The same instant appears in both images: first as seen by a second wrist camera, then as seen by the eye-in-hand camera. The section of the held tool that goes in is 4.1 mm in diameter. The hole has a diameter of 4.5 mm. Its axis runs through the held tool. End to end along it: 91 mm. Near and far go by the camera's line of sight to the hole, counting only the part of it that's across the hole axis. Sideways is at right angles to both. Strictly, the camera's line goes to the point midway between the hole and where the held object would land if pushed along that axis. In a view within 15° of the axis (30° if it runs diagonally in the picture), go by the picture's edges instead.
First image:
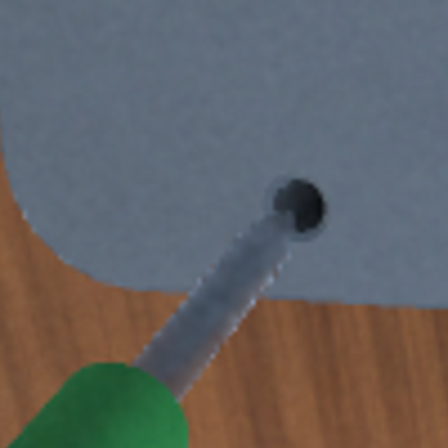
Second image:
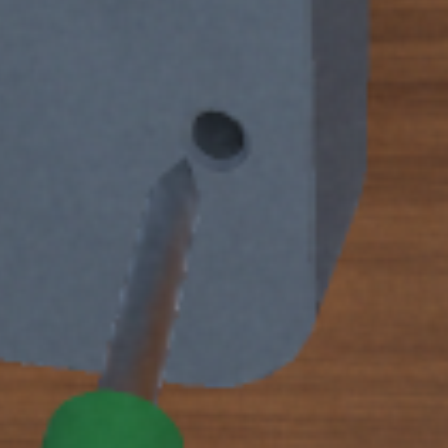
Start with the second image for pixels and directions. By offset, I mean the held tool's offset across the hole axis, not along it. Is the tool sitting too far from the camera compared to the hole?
No
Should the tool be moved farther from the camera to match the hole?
Yes
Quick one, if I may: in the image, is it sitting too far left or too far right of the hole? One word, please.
left
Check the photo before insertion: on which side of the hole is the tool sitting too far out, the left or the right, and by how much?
The left, 1.5 mm
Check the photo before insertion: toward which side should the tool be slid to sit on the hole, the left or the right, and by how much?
The right, 1.5 mm
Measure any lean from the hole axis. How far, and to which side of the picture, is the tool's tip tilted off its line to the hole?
7° to the left
